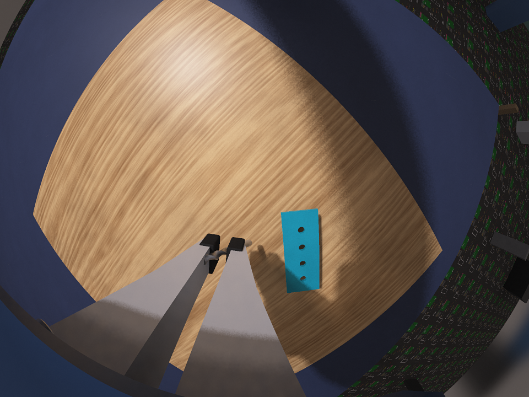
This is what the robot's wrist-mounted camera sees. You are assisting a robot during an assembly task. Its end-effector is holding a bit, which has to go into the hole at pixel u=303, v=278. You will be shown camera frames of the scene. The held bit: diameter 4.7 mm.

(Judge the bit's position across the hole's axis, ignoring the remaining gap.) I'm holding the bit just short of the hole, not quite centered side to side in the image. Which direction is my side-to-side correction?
Rightward.

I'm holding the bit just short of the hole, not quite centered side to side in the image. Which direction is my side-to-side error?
Leftward.

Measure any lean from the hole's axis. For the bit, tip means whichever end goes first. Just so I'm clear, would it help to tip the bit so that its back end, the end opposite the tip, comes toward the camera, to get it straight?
No

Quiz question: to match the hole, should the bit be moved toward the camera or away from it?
Away from it

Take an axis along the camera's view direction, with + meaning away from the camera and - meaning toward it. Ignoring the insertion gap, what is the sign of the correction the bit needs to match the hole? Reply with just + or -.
+

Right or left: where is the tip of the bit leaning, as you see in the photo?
right

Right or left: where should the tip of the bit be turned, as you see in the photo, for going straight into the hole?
left

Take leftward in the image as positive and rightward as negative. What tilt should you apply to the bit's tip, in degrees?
14°
